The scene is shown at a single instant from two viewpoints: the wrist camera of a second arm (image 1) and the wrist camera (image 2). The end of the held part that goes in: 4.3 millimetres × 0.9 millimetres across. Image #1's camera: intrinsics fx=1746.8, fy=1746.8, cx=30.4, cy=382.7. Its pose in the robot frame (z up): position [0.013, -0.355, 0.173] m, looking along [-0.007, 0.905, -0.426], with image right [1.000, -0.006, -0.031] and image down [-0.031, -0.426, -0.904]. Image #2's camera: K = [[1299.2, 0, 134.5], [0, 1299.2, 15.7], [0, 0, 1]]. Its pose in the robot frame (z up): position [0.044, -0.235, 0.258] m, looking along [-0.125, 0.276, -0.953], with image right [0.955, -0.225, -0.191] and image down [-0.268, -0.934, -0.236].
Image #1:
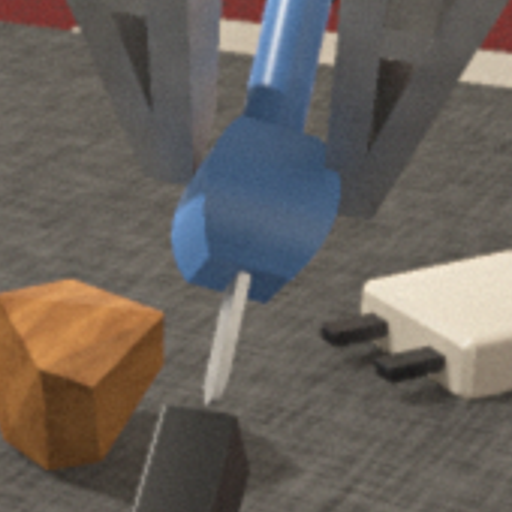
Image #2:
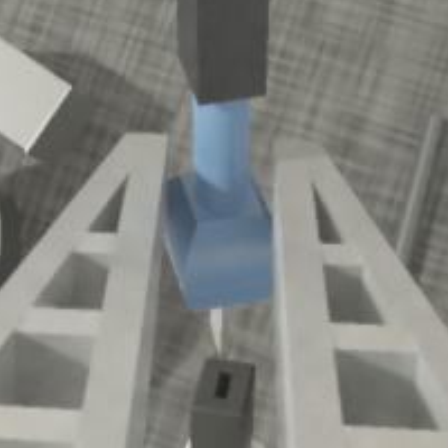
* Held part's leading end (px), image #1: (211, 403)
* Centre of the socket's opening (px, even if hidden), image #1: (207, 434)
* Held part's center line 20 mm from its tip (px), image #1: (262, 170)
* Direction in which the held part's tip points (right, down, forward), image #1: [-0.23, 0.94, -0.25]
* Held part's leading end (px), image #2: (220, 347)
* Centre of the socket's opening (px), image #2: (223, 383)
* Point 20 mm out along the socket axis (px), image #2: (230, 222)
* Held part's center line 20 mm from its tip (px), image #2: (220, 211)
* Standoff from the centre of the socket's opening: 4 mm
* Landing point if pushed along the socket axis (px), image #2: (218, 375)
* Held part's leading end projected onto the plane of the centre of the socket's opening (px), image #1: (200, 442)

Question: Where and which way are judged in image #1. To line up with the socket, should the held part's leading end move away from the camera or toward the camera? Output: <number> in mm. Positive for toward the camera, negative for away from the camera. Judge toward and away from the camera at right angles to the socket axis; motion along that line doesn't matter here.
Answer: +2

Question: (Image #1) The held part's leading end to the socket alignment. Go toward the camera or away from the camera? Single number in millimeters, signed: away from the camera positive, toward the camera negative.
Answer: -2

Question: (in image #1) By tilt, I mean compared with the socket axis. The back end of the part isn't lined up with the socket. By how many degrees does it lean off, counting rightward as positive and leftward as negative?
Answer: -3°

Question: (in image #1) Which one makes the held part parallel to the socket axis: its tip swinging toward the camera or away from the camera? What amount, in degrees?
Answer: Toward, 13 deg

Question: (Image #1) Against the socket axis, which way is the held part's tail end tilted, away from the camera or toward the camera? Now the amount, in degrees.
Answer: Toward, 13 deg

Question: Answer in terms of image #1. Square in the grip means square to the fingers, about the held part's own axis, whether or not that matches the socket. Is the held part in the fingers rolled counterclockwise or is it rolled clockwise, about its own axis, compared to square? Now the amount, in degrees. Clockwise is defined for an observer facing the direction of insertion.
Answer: Counterclockwise, 16 deg

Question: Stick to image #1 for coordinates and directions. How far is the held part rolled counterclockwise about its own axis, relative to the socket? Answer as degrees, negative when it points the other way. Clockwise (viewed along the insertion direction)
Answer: +24

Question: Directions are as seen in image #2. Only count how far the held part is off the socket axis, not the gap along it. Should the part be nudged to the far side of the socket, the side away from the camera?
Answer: No

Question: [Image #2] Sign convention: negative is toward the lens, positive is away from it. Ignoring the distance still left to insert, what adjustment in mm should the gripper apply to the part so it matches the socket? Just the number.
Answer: -2
